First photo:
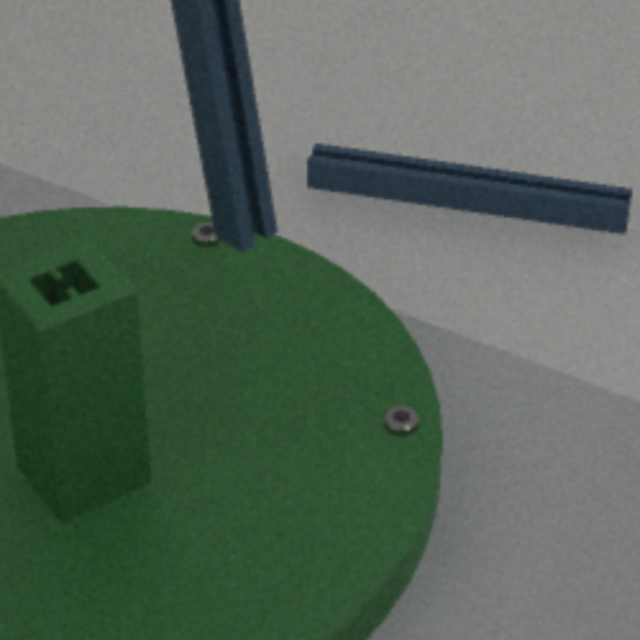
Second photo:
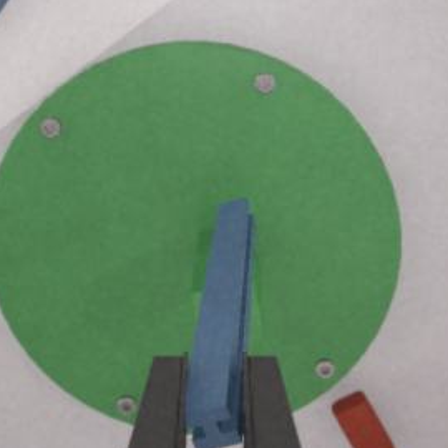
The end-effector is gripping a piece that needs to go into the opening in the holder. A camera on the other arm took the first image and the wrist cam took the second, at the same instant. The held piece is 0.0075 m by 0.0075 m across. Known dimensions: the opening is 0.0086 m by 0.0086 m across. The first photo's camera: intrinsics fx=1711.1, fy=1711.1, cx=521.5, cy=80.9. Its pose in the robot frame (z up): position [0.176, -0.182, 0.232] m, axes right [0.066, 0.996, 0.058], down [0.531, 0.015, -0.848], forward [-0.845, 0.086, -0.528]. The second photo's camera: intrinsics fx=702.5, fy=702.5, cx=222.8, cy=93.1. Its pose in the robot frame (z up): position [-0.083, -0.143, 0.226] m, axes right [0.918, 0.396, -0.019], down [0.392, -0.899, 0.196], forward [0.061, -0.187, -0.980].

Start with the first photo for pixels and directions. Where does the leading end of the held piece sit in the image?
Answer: (246, 234)
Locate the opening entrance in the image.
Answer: (63, 281)
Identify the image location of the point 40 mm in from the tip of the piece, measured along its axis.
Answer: (210, 28)
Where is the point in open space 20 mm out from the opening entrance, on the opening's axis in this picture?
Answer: (53, 181)
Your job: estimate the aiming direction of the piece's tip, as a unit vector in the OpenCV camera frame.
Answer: [0.06, 0.85, 0.53]
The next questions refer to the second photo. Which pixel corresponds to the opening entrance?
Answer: (228, 317)
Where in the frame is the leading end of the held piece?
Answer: (237, 213)
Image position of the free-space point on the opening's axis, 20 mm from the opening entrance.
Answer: (227, 359)
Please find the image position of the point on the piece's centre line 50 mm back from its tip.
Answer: (222, 333)
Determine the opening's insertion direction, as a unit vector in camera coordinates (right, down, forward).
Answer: [0.02, -0.20, 0.98]
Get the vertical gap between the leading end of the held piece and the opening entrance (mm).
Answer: 2.4 mm
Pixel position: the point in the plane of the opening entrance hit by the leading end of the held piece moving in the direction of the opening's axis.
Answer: (237, 209)
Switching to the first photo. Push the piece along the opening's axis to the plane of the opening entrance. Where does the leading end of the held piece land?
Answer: (246, 245)
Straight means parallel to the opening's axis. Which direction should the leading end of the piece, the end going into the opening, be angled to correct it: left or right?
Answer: left
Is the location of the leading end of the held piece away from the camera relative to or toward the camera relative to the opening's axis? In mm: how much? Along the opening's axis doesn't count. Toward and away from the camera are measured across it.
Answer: Away, 5.4 mm
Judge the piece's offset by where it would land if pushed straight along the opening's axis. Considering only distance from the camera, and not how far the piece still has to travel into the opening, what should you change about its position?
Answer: Move it closer to the camera
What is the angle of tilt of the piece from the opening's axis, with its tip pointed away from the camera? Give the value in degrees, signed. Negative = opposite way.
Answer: -2
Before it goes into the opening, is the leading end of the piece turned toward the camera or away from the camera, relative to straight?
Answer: toward
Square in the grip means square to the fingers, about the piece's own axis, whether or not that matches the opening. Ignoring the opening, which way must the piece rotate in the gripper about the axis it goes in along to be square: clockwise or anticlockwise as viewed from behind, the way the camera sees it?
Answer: clockwise
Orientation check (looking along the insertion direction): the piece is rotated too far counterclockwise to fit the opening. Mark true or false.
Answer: True
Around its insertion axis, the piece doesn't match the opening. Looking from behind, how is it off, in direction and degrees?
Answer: Counter-clockwise by 7°
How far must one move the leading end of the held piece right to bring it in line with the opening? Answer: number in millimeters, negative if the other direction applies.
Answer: -30.0
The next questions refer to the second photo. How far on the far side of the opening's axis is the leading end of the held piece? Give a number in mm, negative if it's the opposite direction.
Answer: -30.4
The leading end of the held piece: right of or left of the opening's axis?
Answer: Right
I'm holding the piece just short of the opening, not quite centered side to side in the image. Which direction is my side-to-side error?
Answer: Rightward.
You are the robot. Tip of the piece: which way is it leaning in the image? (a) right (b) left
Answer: a
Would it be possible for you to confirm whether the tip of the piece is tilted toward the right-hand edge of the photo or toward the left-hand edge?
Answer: It is tilted toward the right-hand edge.
